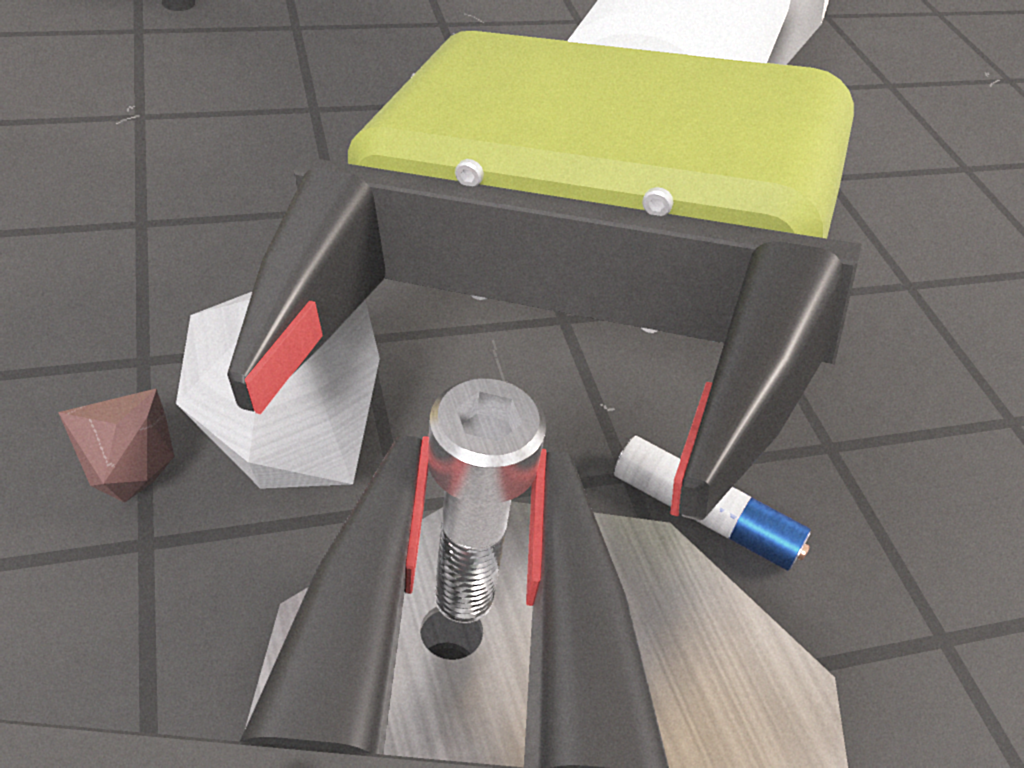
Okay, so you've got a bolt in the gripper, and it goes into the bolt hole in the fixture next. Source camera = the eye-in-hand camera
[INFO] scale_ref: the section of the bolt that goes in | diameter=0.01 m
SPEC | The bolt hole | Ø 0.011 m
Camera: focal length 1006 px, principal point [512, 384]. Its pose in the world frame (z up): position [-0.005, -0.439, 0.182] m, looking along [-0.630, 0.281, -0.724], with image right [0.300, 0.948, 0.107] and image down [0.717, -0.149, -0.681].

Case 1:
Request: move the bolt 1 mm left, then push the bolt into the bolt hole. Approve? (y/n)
Yes. It's already straight, so go ahead.
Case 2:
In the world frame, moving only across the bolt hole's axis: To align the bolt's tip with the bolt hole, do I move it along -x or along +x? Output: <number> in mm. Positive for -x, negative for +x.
1
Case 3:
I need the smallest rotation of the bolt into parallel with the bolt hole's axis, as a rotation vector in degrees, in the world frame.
[0, 0, 0]
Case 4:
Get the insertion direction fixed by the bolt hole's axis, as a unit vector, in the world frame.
[0.00, 0.00, -1.00]
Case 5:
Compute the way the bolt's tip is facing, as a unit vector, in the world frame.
[0.00, 0.00, -1.00]
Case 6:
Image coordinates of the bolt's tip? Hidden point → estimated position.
[463, 597]
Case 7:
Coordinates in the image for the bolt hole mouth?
[451, 630]
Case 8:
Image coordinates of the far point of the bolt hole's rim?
[455, 603]
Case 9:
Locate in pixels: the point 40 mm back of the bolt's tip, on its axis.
[485, 442]
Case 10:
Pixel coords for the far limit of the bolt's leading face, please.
[467, 573]
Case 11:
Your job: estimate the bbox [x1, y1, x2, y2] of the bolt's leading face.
[435, 572, 492, 623]
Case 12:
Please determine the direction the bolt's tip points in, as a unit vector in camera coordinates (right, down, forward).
[-0.11, 0.68, 0.72]
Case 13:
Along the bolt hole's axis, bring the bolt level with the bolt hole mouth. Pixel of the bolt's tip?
[459, 632]
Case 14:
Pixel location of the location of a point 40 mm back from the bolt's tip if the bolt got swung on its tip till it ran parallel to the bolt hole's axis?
[485, 442]
